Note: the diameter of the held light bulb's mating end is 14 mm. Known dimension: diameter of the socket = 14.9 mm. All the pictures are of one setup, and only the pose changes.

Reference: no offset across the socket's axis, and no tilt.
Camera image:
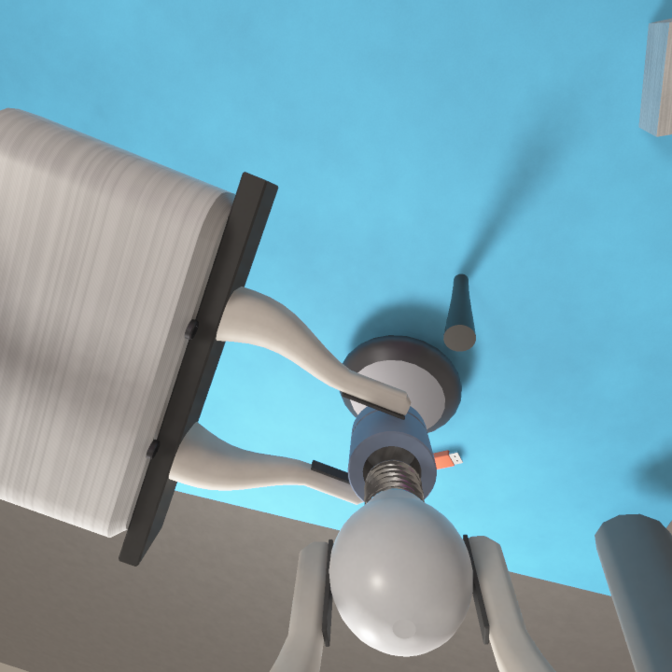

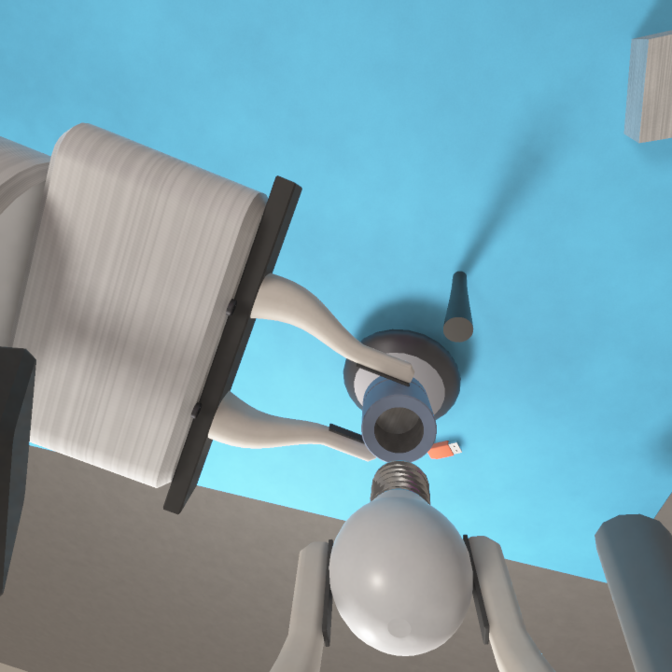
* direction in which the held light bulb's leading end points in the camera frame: [0.14, -0.22, 0.97]

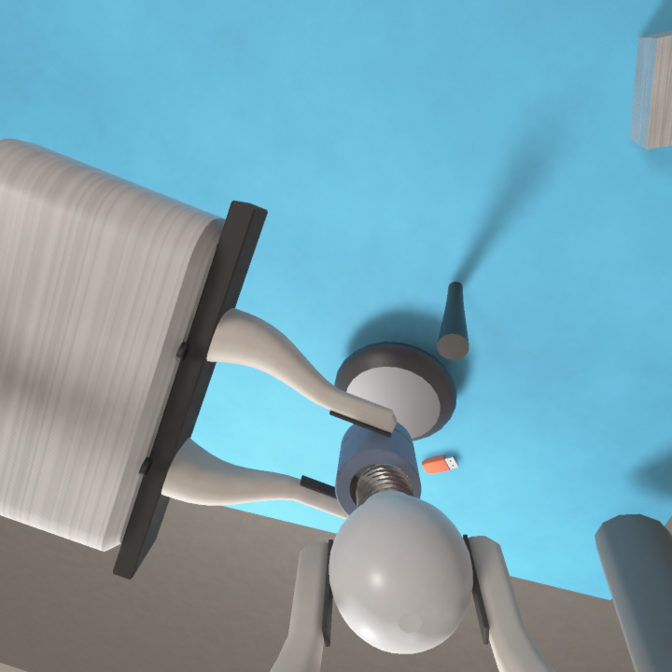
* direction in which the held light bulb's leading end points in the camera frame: [0.00, -0.17, 0.99]

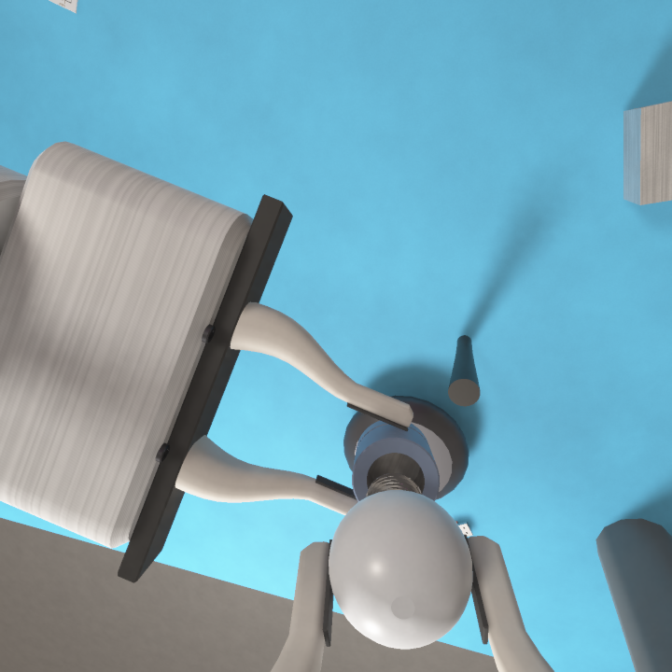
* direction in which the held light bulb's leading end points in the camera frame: [0.09, -0.05, 0.99]

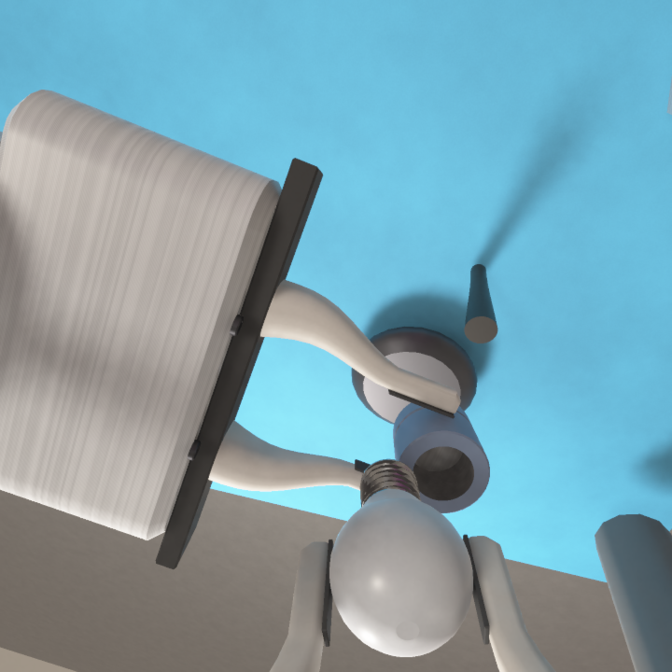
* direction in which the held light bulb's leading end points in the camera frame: [0.04, -0.24, 0.97]

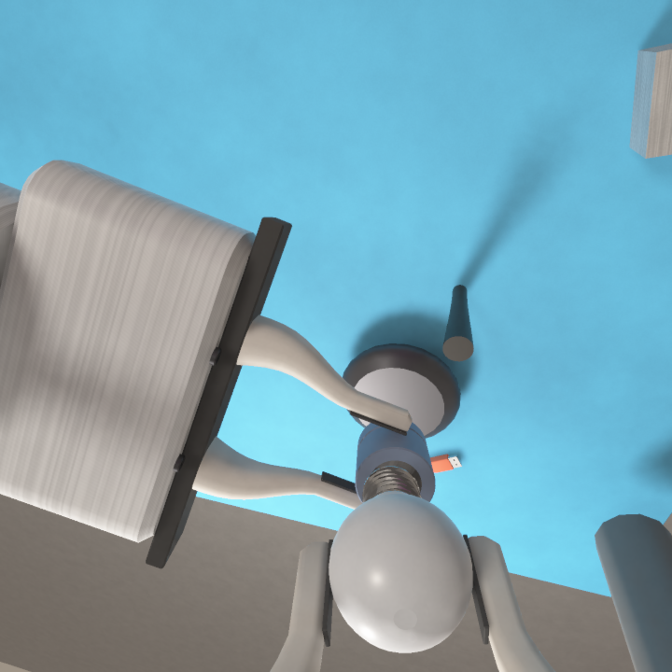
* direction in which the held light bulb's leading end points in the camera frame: [0.06, -0.14, 0.99]

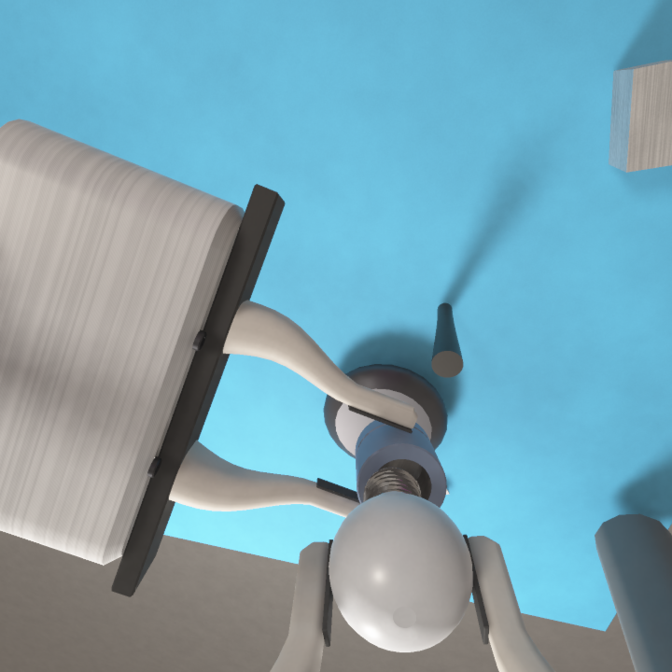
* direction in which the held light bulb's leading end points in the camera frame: [0.07, -0.12, 0.99]

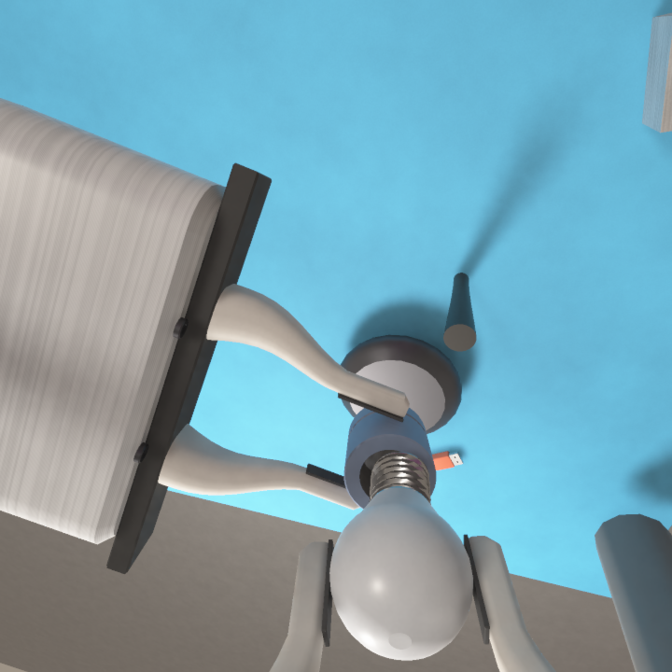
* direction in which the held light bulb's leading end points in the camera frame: [0.13, -0.34, 0.93]
